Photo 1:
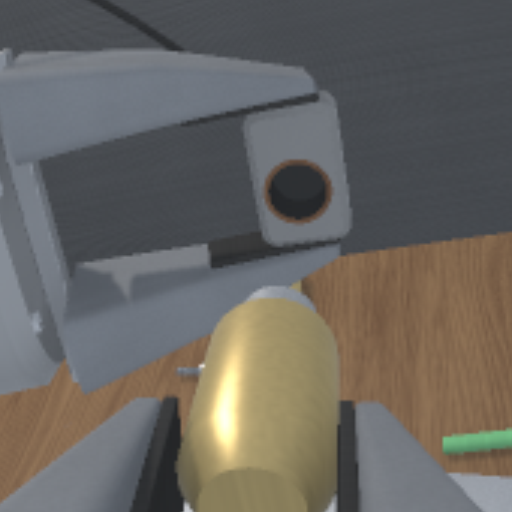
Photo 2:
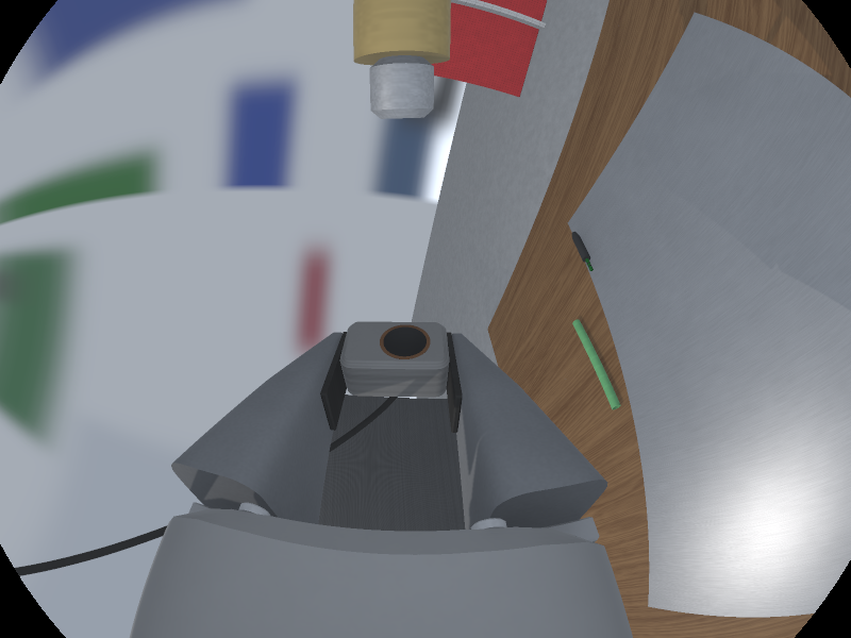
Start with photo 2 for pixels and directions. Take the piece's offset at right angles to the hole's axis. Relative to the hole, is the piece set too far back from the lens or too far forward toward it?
Too far forward toward the lens, 1.1 mm.
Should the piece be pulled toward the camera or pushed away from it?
pushed
